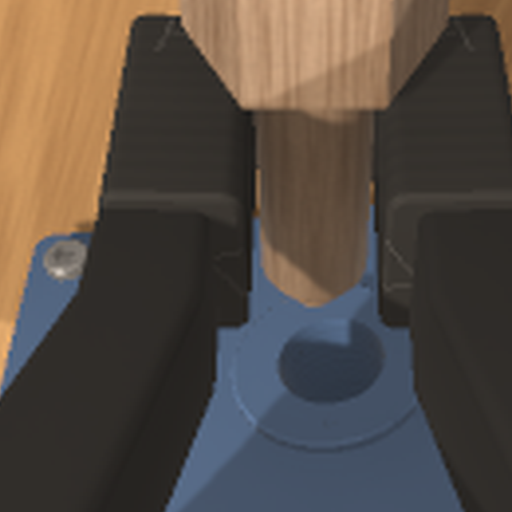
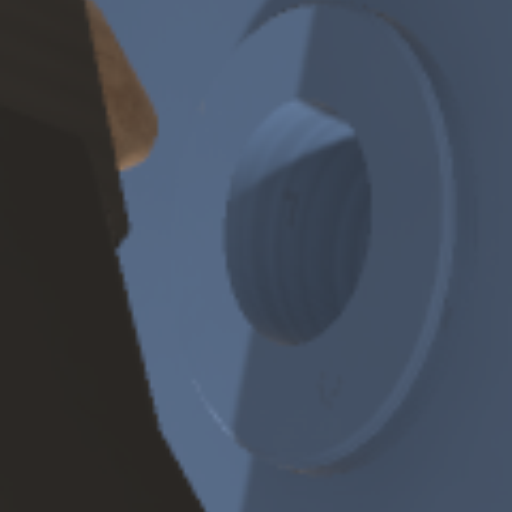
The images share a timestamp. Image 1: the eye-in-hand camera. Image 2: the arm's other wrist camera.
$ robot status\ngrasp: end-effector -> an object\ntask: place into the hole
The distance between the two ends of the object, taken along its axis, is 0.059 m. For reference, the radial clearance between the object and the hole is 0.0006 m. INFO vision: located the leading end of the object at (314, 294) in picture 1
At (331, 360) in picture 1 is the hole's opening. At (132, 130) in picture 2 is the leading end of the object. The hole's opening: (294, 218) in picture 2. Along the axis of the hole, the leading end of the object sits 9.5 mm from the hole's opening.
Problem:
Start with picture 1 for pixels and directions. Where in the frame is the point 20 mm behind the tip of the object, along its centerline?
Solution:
(314, 175)

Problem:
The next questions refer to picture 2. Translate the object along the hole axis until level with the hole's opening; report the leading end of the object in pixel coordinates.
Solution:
(283, 179)

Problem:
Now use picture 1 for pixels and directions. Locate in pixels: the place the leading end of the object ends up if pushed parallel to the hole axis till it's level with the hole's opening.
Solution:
(329, 344)

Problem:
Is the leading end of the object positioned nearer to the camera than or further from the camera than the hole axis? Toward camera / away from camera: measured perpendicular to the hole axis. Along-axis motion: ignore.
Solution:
Further

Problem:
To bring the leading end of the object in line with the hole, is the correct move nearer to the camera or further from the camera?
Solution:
Nearer

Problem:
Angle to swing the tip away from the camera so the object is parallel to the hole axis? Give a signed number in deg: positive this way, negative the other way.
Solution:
-5.8

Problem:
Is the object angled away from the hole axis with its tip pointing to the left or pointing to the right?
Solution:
Left

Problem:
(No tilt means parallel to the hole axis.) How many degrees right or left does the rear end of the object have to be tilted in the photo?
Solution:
9.0° left.

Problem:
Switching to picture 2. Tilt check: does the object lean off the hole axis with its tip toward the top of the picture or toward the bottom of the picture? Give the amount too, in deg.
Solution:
3.1° down

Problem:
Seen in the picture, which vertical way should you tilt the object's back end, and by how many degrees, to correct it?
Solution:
Down, 3.1°
